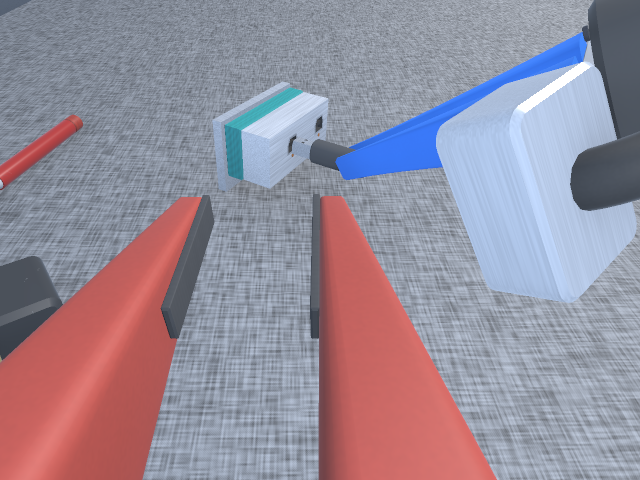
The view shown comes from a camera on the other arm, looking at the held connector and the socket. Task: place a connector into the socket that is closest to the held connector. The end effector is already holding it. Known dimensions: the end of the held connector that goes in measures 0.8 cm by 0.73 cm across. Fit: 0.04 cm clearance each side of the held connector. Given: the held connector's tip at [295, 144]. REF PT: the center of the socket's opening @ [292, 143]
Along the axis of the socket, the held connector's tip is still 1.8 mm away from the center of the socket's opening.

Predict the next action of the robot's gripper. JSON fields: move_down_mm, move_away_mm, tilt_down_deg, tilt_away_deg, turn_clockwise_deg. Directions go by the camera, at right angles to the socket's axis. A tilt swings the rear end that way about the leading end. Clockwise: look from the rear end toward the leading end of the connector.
{"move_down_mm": 0.0, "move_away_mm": 0.1, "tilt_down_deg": 0, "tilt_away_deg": 0, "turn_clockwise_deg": 0}
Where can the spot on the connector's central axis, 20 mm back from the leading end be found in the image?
[327, 154]
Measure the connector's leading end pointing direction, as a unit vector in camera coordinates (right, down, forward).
[-0.88, -0.33, 0.34]
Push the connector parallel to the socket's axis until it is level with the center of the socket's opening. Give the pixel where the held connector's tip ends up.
[292, 143]
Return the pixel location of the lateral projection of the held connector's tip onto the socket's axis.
[295, 144]
